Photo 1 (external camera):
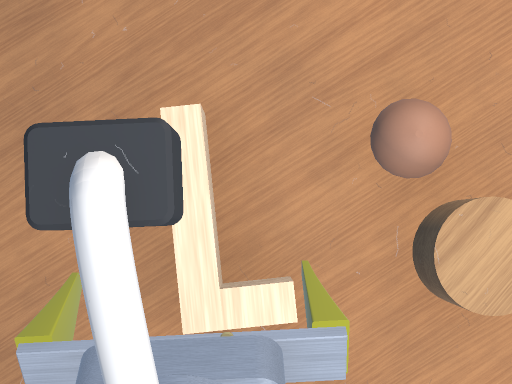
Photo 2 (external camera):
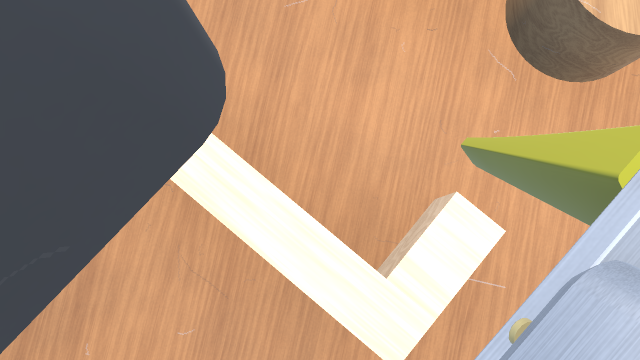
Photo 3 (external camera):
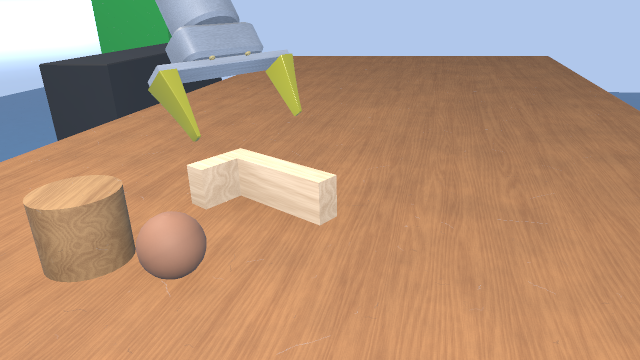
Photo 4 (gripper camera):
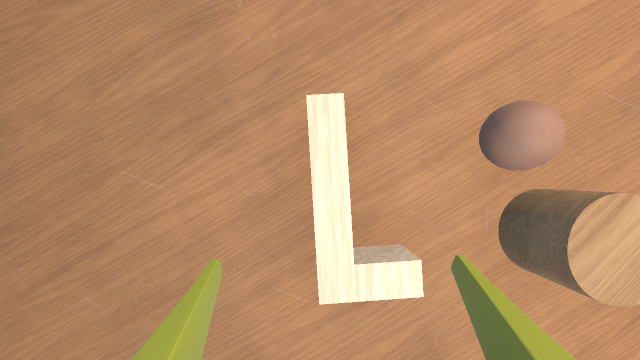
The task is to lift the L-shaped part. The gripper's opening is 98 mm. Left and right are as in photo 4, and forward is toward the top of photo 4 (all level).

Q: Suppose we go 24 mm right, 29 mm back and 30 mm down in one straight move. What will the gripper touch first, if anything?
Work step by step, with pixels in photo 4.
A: Path of the gripper's tip: (338, 262) to (378, 298)
Height above the table: 60 mm to 31 mm
Nothing is in the way.
Answer: Nothing
